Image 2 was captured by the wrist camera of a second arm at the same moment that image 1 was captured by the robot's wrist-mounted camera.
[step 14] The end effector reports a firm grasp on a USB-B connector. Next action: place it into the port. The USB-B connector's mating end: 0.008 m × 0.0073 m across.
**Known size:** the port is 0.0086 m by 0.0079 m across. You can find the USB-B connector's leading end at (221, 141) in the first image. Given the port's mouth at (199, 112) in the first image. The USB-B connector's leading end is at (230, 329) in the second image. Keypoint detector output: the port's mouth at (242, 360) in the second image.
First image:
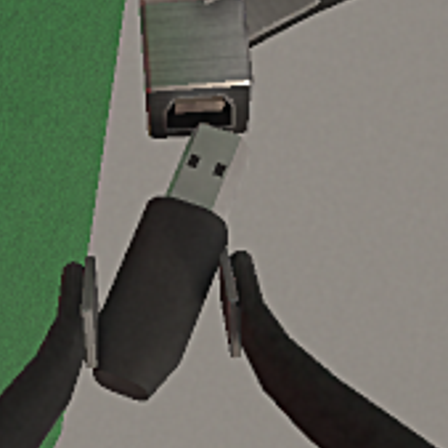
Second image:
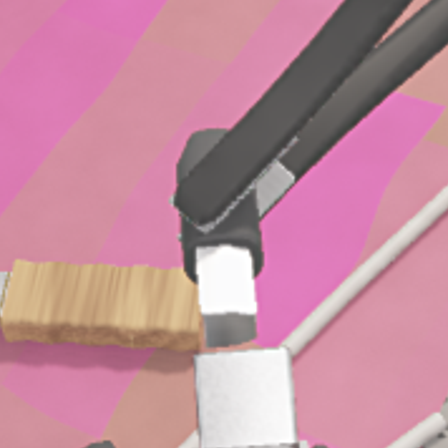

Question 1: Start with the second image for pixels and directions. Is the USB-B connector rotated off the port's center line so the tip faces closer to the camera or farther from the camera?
Closer
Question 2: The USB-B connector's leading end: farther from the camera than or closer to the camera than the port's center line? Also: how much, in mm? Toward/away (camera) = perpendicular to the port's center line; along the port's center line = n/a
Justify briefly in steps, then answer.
The second image: tip at (230, 329), port at (242, 360)
The first image: tip at (221, 141), port at (199, 112)
Let g be the gap along the axis, d the offset away from the second image's camera, and s the offset to the right in the second image
s ≈ -1.3 mm
In the second image it looks 4.3 mm out along the axis: 0.98 g - 0.21 d = 4.3
In the first image it looks 2.6 mm across the axis (right is positive): -1.0 d + 0.04 s = 2.6
Solving: g = 3.8 mm, d = -2.7 mm
=> Closer, 2.7 mm
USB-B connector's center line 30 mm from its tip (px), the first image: (137, 345)
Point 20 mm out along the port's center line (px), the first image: (211, 251)
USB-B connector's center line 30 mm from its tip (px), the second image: (214, 172)
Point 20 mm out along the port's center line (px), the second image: (231, 221)
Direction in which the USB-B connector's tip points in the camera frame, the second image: [0.08, 0.82, -0.57]
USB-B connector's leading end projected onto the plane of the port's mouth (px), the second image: (232, 356)
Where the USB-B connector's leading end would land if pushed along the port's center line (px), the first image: (219, 116)
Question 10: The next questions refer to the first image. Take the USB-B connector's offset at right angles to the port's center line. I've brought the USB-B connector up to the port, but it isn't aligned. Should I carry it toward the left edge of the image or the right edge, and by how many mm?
The left edge, 2.6 mm
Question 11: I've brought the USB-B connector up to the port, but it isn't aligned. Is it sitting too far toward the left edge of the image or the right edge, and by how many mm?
The right edge, 2.6 mm
